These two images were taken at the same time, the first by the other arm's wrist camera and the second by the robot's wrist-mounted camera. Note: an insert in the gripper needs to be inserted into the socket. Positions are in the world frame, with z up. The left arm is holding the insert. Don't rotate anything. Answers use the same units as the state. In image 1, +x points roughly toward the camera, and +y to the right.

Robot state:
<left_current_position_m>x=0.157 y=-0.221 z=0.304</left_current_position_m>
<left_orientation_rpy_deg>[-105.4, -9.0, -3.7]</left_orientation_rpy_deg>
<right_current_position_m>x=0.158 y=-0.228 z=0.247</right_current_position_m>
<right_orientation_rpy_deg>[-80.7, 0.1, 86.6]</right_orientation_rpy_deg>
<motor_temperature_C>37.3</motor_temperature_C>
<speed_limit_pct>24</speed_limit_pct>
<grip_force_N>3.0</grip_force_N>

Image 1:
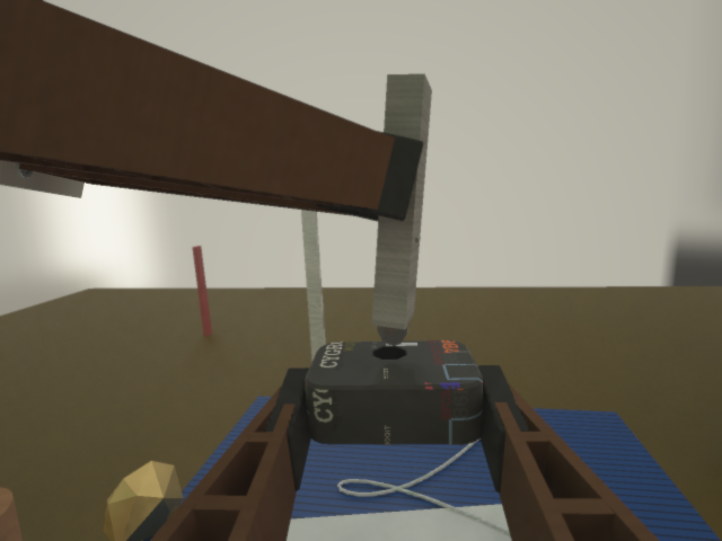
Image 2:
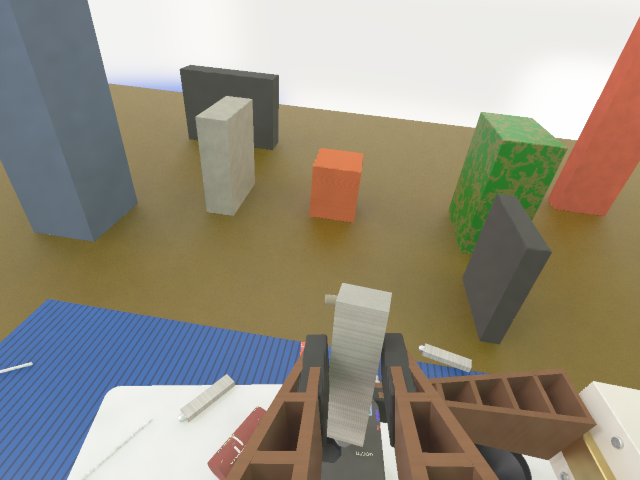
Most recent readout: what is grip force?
3.0 N
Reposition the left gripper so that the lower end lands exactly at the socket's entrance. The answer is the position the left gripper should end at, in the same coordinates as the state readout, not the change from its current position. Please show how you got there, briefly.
Now at x=0.157 y=-0.221 z=0.304
Move by x=-0.005 y=-0.001 z=-0.005
x: 0.157 - 0.005 = 0.152
y: -0.221 - 0.001 = -0.222
z: 0.304 - 0.005 = 0.299
Final answer: x=0.152 y=-0.222 z=0.299
